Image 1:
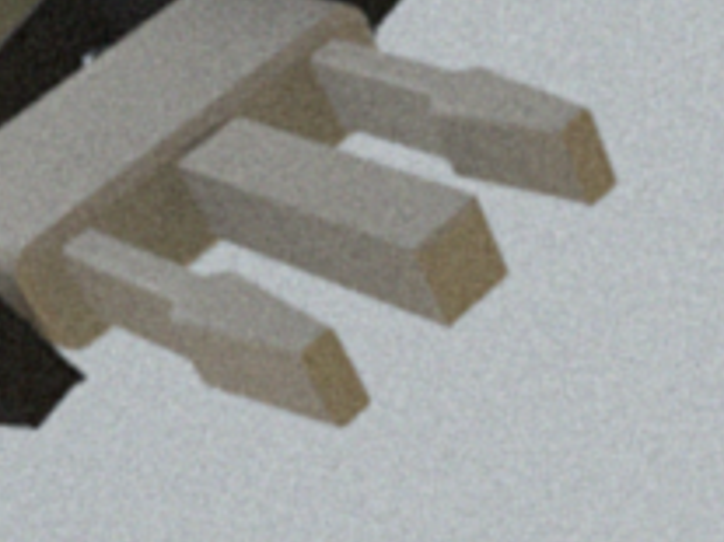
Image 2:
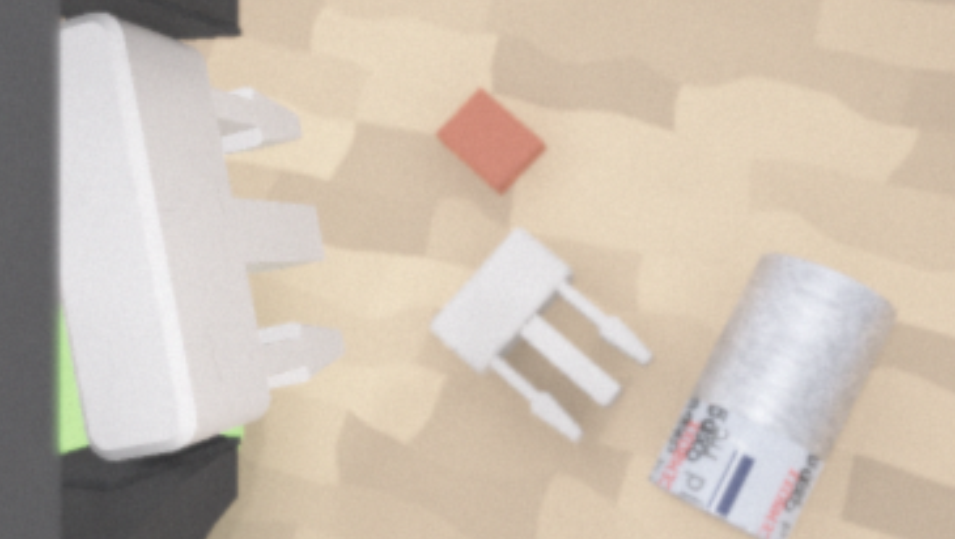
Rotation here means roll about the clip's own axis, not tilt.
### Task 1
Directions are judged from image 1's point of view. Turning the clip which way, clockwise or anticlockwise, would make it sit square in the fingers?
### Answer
anticlockwise
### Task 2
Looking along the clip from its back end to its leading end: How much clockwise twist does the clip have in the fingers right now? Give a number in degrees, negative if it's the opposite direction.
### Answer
-12
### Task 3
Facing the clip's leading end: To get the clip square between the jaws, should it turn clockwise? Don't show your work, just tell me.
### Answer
no
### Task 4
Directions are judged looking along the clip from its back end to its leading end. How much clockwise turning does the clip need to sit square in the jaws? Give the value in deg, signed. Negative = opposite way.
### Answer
12
